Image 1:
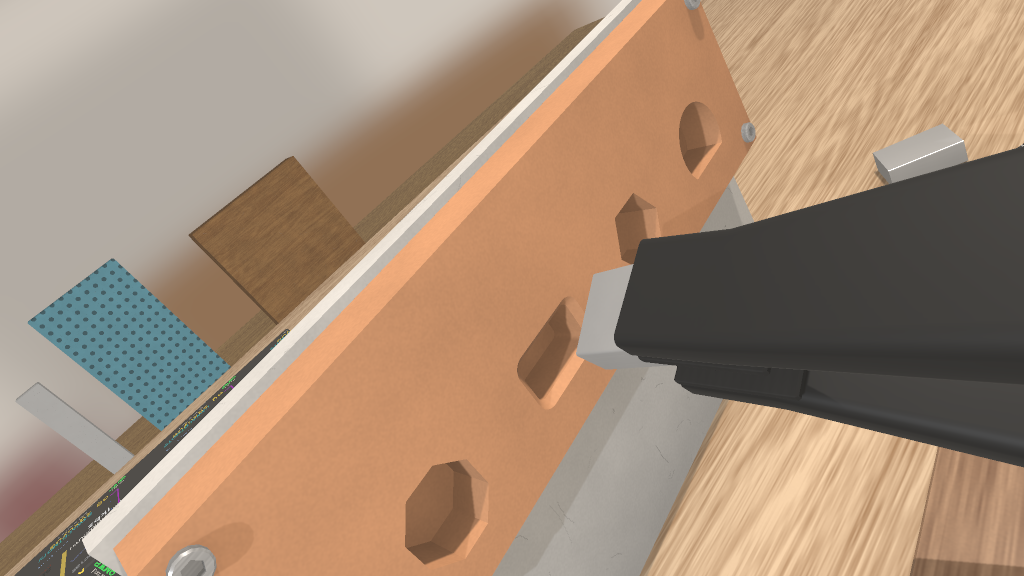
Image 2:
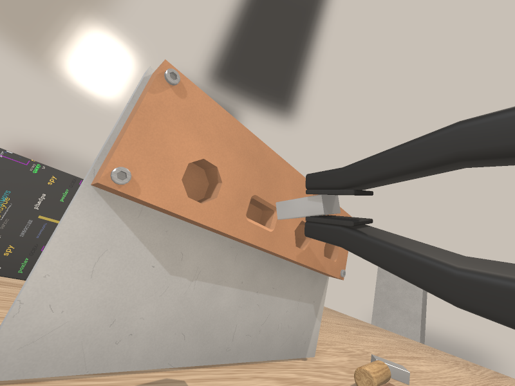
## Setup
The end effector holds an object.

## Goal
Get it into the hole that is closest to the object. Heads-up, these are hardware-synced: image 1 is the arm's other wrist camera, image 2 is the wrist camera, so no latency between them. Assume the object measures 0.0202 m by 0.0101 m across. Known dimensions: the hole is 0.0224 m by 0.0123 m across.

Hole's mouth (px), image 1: (558, 351)
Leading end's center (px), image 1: (600, 321)
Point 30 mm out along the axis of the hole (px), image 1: (663, 359)
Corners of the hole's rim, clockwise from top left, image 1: (569, 301), (592, 336), (548, 404), (521, 369)
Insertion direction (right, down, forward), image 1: [-0.66, 0.02, 0.75]
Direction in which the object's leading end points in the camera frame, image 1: [-0.57, 0.15, 0.80]
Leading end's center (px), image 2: (286, 210)
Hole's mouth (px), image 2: (263, 213)
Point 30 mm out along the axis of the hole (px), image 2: (304, 216)
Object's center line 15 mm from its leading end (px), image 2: (309, 207)
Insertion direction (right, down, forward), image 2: [-0.69, 0.03, 0.72]
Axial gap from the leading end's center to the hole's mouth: 12.5 mm
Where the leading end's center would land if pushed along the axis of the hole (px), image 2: (271, 210)
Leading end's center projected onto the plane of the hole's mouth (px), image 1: (561, 320)
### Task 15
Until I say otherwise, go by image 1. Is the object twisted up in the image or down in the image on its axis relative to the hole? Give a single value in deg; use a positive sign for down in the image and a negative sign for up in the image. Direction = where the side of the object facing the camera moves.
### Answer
23
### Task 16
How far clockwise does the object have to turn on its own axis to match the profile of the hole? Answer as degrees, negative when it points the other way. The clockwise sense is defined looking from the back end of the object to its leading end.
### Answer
23
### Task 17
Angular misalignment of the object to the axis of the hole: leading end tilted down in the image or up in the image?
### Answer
Down
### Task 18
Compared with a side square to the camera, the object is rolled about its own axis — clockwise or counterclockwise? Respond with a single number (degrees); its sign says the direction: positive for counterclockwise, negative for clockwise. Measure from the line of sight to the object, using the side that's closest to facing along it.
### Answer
-28
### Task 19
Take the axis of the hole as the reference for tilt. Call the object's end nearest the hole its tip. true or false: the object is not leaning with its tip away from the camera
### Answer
false
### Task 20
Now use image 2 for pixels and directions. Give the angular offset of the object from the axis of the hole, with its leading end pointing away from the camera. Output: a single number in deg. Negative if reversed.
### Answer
-4
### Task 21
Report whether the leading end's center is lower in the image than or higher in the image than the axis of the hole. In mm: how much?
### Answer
2.6 mm higher
